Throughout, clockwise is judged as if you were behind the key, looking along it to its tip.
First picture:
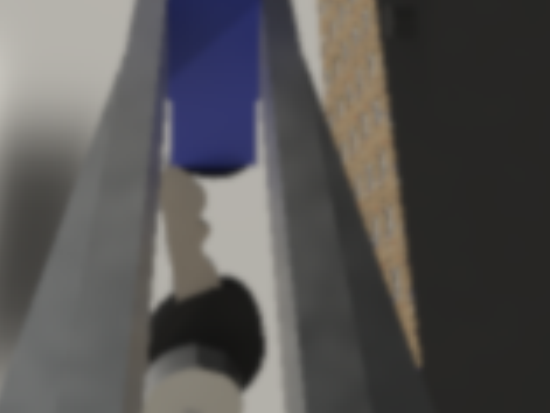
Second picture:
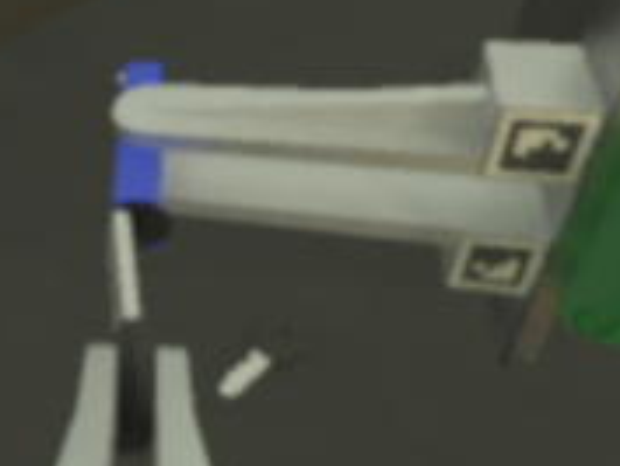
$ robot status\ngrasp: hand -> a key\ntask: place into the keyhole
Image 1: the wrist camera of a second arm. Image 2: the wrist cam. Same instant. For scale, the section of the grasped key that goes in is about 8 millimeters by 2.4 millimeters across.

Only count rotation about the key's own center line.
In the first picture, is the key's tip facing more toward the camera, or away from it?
toward
